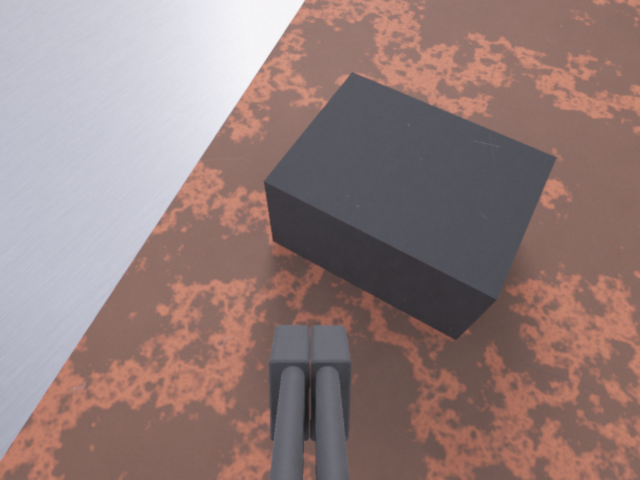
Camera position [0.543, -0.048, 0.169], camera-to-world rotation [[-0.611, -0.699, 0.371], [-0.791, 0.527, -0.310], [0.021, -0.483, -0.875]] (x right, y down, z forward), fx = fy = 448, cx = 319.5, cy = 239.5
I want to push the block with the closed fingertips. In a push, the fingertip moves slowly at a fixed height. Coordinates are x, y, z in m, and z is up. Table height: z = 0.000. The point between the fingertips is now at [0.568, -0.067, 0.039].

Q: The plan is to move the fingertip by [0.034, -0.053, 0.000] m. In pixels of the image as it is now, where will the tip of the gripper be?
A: [372, 194]

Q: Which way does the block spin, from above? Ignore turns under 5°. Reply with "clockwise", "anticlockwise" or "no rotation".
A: clockwise

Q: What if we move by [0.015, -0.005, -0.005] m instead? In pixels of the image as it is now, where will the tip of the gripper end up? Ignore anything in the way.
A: [296, 318]

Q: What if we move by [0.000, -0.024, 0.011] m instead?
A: [377, 301]
